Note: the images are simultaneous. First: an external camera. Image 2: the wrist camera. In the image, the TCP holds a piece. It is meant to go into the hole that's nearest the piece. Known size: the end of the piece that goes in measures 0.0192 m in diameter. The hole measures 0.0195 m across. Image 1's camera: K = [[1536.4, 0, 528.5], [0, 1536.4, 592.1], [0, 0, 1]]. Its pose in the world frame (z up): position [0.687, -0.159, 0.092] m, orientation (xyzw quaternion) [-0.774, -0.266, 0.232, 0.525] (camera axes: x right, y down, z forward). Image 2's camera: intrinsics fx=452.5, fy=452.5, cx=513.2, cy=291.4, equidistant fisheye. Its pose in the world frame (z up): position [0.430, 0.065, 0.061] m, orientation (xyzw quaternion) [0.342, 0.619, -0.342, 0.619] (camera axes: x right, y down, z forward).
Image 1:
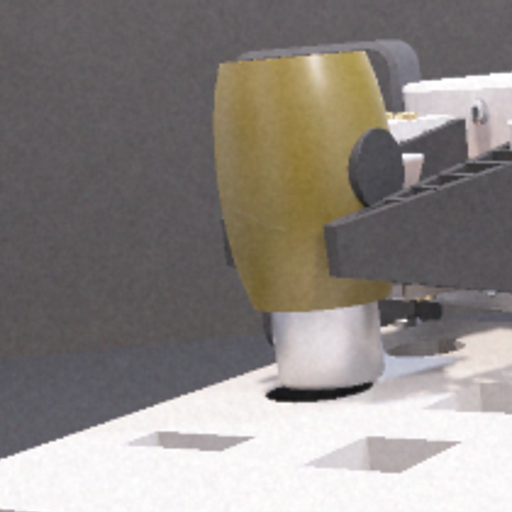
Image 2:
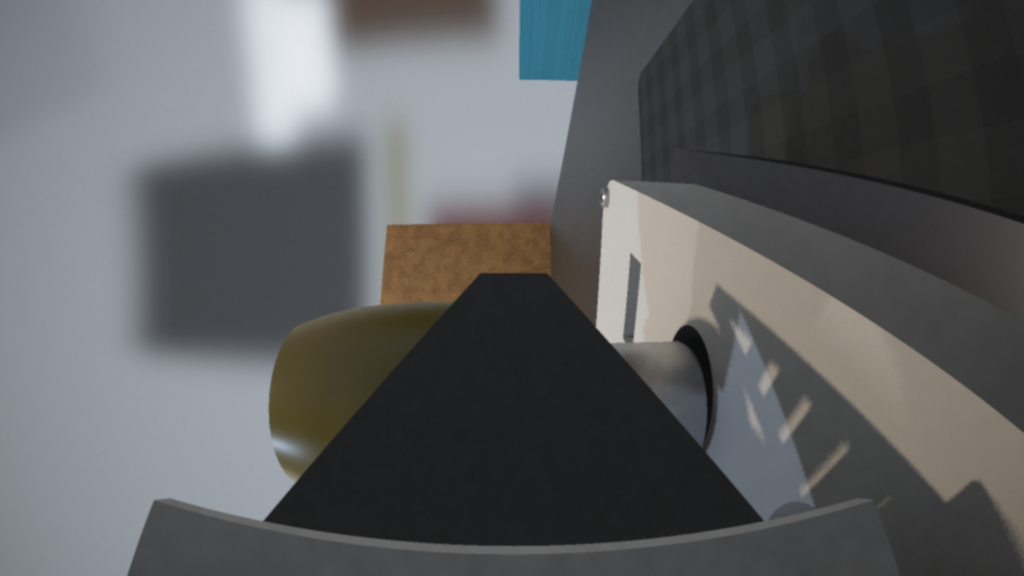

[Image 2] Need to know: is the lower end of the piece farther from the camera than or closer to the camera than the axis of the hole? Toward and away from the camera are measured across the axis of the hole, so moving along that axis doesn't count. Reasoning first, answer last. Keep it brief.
Image 2: leading end at [681, 406], hole at [686, 389]
Image 1: leading end at [332, 378], hole at [319, 389]
Let g be the gap along the axis, d the offset away from image 2's camera, and s the offset downward in image 2
s ≈ 2.5 mm
In image 2 it looks 0.8 mm out along the axis: 0.93 g + 0.37 d - 0.01 s = 0.8
In image 1 it looks 1.8 mm out along the axis: 0.98 g - 0.2 d - 0.01 s = 1.8
Solving: g = 1.5 mm, d = -1.6 mm
Answer: closer
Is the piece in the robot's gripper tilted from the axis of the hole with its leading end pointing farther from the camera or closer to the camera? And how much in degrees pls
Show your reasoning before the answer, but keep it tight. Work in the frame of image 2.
If it were straight, the piece would be seen about 69° from end-on
It's seen about 69° from end-on
Its rear end leans 69 - 69 = 0°
Answer: 0°
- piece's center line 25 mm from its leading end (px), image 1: [315, 237]
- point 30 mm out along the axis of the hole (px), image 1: [297, 219]
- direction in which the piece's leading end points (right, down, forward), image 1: [0.08, 0.94, 0.34]
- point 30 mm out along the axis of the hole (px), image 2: [485, 394]
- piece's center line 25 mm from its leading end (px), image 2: [509, 412]
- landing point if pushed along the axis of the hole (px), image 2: [691, 405]
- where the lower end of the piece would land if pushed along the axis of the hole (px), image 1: [333, 386]
